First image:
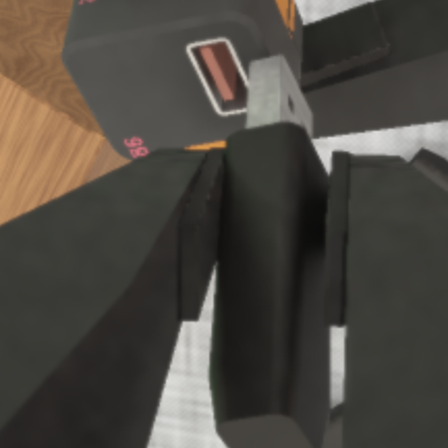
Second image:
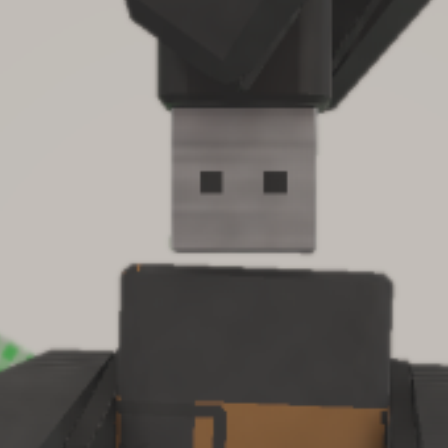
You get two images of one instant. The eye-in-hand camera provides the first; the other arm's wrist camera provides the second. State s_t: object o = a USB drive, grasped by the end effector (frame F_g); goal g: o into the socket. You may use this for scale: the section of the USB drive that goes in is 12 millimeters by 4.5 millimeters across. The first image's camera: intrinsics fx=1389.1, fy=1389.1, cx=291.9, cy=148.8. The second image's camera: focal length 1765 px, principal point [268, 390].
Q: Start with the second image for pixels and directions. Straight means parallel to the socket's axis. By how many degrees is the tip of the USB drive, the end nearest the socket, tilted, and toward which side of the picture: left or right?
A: 2° to the right
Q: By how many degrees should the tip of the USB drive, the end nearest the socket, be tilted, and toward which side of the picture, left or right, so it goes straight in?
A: 2° to the left
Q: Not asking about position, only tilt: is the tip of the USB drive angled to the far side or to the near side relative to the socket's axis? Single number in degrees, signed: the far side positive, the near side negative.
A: 1
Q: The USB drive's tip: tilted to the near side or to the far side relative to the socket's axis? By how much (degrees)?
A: Far side, 1°
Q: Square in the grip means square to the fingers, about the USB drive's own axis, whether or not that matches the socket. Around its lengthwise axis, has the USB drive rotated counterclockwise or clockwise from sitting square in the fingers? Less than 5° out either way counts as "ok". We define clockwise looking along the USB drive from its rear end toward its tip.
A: Counterclockwise
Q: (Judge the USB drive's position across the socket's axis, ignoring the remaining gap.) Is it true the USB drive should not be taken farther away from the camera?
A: No
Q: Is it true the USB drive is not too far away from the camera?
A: Yes
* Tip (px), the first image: [281, 88]
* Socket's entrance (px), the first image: [223, 77]
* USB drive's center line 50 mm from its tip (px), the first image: [268, 439]
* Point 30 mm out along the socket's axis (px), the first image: [202, 264]
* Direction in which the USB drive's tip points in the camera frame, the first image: [0.02, -0.76, 0.65]
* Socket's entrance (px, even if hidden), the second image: [278, 270]
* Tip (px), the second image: [243, 252]
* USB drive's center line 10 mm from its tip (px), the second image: [244, 132]
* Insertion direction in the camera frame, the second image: [-0.04, 1.00, 0.04]
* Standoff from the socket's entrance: 1.1 mm
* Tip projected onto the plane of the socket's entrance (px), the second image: [243, 266]
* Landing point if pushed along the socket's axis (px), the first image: [282, 81]
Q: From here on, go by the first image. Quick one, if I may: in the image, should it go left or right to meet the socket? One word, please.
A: left
